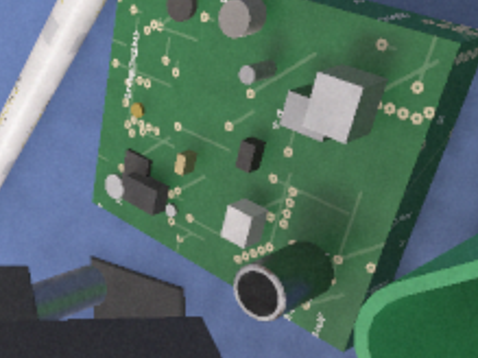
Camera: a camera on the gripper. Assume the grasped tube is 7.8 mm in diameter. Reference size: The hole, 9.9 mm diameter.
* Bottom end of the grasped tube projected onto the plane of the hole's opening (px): (211, 233)
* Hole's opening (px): (257, 293)
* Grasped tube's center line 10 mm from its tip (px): (52, 299)
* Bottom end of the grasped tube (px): (91, 284)
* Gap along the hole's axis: 33.8 mm
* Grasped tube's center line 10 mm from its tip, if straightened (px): (51, 302)
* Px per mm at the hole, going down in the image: 5.0
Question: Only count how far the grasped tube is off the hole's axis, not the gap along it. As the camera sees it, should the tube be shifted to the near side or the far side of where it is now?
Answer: the near side
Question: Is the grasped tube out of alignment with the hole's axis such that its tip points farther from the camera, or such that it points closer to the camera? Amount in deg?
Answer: Farther, 3 degrees
